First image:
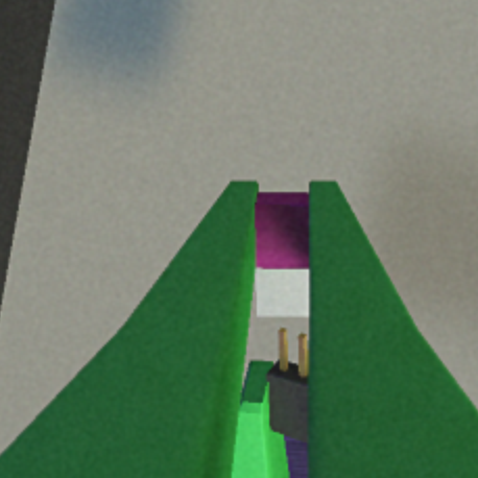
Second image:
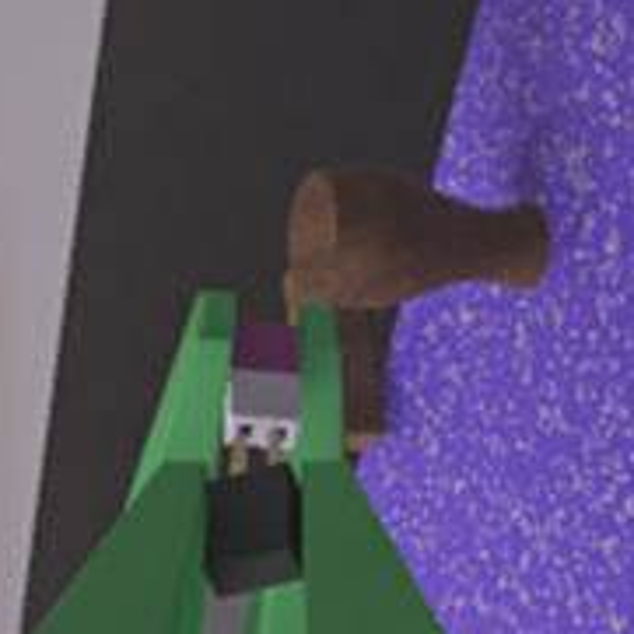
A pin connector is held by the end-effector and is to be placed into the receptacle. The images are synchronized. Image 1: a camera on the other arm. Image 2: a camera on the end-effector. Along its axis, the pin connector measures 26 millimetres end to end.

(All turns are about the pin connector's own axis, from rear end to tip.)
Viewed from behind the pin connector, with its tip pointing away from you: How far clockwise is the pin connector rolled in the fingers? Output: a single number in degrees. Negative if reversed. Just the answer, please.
-17
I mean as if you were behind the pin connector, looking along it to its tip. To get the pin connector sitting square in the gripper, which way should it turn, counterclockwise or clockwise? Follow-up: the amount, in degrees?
Clockwise, 17°
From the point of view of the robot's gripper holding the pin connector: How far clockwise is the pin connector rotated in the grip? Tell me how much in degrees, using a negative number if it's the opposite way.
-17
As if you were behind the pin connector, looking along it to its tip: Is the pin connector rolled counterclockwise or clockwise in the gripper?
Counterclockwise
